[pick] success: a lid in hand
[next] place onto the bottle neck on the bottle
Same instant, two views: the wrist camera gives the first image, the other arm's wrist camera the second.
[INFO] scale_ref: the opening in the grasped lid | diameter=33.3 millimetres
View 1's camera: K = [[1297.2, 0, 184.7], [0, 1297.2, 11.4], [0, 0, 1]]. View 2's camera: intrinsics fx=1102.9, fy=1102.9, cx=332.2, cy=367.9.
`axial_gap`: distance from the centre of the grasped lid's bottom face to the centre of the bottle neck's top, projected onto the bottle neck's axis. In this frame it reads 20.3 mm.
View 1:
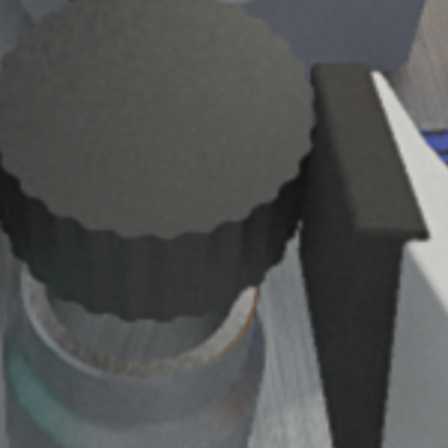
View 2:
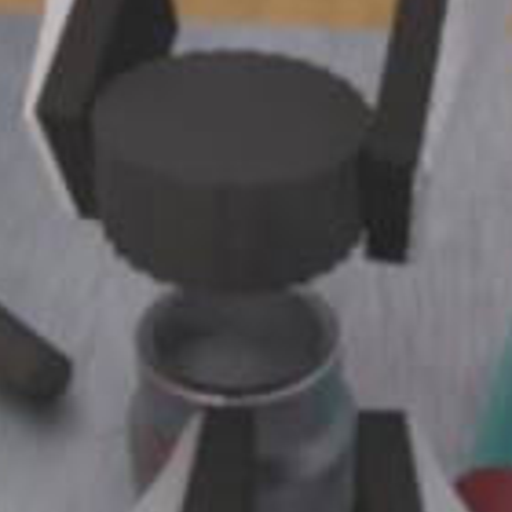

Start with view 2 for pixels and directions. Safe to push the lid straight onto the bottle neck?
Not yet. Swing the lid's tail end 2° to the left, pivoting on its leading end. Shift the lid 1.1 mm nearer to the camera. Then guide it straight on.
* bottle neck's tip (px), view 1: (141, 273)
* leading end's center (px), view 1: (150, 188)
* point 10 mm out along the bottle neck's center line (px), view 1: (145, 230)
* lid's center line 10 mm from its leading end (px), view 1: (151, 137)
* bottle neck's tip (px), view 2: (238, 330)
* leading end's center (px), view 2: (234, 215)
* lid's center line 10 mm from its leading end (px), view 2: (234, 154)
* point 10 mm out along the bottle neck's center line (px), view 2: (235, 278)
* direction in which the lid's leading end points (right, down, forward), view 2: [-0.06, 0.75, 0.66]
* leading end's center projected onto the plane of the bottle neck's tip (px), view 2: (239, 325)
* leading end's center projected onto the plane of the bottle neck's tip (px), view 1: (142, 280)
